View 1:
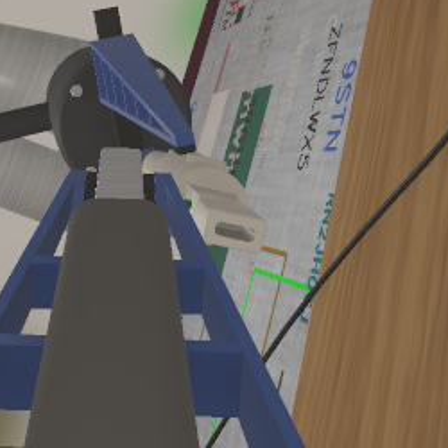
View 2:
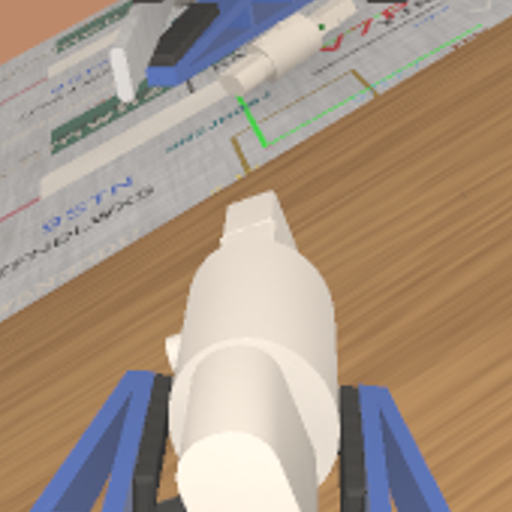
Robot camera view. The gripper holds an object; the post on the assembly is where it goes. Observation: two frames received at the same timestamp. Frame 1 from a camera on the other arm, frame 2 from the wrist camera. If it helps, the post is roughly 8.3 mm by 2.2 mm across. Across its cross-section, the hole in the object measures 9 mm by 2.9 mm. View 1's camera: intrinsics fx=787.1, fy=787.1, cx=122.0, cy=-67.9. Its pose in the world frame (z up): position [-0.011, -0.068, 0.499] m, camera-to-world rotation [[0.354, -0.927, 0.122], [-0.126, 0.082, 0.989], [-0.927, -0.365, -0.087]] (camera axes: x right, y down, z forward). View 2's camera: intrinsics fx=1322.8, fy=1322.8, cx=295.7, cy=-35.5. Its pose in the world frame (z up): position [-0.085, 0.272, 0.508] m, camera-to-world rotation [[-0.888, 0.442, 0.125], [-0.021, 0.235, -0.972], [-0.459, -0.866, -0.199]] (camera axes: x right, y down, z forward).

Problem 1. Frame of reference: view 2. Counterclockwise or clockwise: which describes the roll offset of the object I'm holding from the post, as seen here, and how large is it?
Counterclockwise, 12°.
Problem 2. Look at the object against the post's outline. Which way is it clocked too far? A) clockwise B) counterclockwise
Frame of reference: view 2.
B
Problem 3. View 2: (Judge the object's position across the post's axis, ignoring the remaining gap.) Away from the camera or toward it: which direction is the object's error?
Away from the camera.
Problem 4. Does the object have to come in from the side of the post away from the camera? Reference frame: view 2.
Yes
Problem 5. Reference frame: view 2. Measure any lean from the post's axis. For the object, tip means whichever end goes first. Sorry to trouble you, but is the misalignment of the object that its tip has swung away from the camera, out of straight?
Yes
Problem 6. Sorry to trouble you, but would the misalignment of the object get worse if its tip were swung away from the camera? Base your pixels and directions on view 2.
Yes
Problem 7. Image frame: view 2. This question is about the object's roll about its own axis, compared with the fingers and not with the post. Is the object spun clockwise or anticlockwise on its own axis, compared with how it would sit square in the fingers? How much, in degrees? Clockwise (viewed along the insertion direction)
Anticlockwise, 24°
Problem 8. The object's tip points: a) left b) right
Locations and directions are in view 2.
a
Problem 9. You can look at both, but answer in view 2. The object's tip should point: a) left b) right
b
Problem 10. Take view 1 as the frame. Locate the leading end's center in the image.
(235, 231)
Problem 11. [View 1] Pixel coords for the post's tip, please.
(121, 153)
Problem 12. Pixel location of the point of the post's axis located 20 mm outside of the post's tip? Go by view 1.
(121, 129)
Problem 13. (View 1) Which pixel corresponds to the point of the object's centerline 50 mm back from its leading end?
(183, 181)
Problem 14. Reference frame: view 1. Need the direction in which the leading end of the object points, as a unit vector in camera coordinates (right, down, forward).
[0.14, -0.10, -0.98]
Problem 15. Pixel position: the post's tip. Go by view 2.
(121, 75)
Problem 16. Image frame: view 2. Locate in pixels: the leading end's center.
(266, 238)
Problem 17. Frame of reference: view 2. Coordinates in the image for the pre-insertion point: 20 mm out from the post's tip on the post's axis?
(88, 145)
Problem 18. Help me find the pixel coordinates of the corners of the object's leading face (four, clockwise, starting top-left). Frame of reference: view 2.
(226, 205), (273, 188), (306, 270), (259, 286)
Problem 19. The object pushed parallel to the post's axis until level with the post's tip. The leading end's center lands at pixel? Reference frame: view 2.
(270, 217)
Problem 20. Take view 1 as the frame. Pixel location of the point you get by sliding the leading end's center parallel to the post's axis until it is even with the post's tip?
(238, 241)
